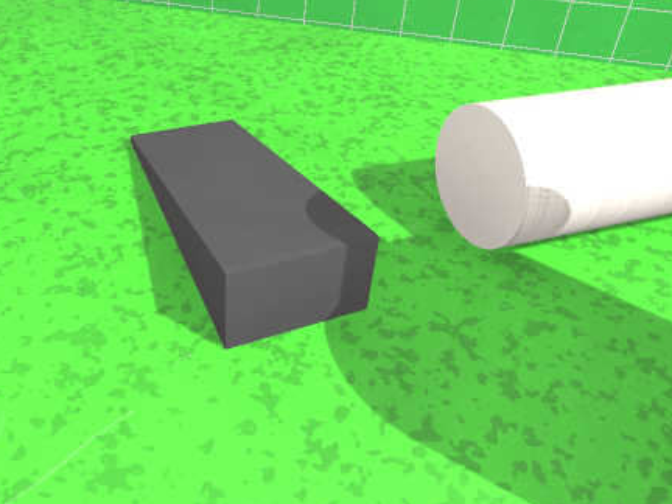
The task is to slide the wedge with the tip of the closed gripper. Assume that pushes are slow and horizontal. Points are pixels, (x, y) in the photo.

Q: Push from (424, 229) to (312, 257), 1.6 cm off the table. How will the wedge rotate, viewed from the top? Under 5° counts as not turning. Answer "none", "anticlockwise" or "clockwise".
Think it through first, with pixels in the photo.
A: In the photo, it goes mostly left.
The center of mass is at (245, 215). Projected to the push's height, it's at (245, 188).
The push's line passes below the center of mass.
Pushing left, below the center of mass, turns it clockwise.
Answer: clockwise
